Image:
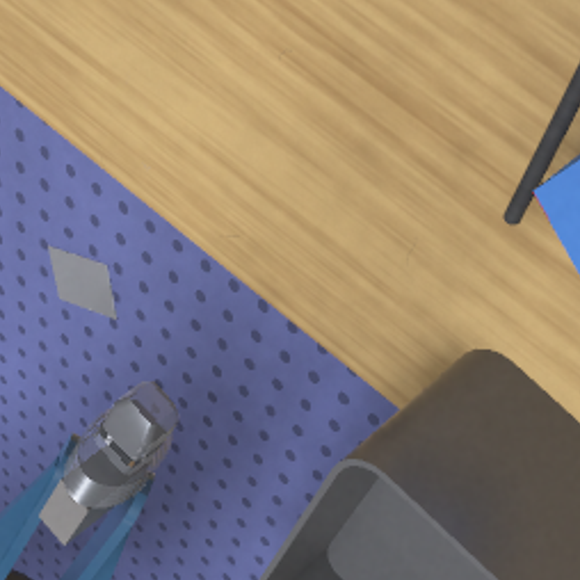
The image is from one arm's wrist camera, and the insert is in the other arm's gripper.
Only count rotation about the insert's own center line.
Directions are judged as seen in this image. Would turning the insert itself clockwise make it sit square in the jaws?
No
